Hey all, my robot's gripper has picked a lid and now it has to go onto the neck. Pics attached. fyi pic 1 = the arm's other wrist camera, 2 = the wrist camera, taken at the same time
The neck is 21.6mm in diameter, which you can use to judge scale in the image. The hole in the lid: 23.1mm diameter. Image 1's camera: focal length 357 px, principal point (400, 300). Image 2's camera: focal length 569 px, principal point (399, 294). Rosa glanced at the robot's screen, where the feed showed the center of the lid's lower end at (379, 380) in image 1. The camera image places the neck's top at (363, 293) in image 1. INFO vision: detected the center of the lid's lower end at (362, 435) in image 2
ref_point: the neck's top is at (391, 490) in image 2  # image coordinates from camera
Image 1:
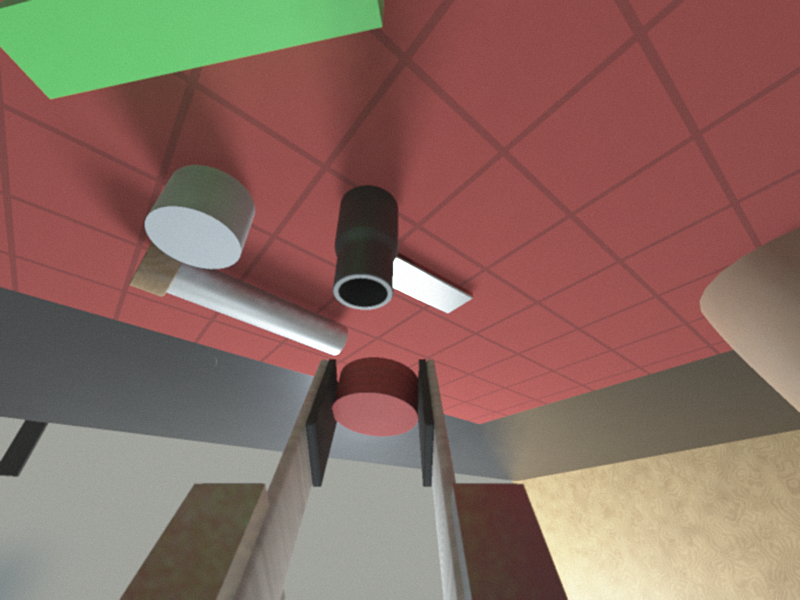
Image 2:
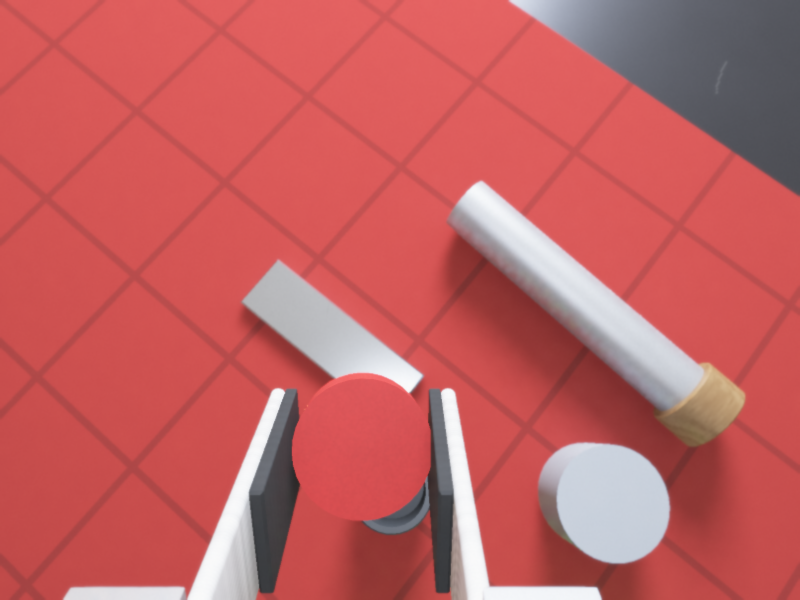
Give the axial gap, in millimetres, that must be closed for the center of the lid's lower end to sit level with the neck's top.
27 mm
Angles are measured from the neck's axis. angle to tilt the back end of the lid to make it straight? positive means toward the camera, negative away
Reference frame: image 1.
-11°
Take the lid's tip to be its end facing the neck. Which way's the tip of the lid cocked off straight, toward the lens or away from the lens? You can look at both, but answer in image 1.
Away
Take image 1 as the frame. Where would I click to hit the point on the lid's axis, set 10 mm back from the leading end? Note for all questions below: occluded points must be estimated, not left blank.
(375, 407)
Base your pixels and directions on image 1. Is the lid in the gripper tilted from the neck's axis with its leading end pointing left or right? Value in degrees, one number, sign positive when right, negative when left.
5
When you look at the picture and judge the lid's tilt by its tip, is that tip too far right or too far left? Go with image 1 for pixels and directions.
The tip is too far right.
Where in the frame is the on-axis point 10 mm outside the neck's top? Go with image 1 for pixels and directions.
(361, 317)
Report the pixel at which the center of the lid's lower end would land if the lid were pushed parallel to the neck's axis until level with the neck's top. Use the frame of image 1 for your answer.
(381, 314)
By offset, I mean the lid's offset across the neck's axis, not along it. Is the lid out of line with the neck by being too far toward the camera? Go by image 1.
No
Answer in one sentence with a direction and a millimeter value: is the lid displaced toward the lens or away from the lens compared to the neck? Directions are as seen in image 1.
It is displaced 13 mm away from the lens.
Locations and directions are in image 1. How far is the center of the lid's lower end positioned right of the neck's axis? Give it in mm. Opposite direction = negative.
7
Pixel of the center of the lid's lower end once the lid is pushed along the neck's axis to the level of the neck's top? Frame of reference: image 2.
(368, 434)
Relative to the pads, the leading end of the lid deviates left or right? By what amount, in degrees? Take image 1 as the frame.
4° right
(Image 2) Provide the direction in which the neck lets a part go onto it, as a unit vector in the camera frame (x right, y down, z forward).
[0.00, 0.23, 0.97]
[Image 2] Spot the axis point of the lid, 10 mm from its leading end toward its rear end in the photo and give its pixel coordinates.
(362, 445)
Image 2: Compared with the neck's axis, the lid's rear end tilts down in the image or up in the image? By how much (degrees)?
11° down
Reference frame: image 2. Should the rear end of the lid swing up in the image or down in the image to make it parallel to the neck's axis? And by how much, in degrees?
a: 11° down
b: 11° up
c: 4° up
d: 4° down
b
